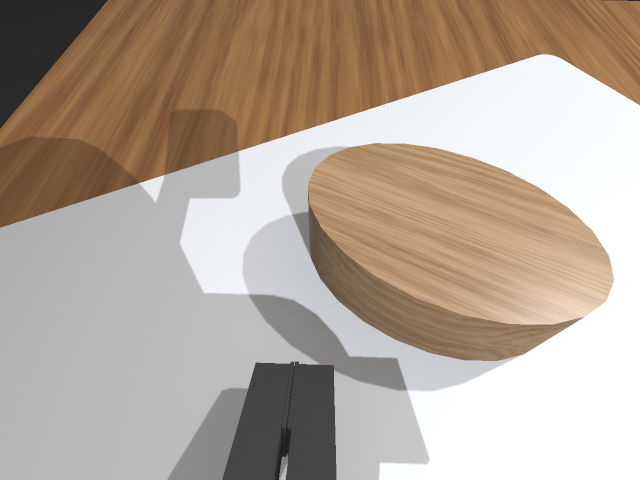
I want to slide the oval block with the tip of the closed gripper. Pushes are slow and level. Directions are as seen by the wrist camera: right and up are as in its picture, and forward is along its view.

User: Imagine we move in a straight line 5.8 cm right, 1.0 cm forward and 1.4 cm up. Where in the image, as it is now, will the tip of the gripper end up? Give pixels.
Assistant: (454, 326)

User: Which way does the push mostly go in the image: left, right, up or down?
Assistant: right

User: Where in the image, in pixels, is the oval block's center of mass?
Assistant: (433, 246)

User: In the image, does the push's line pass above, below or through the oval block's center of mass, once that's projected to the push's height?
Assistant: Below it

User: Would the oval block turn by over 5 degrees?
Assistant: Yes.
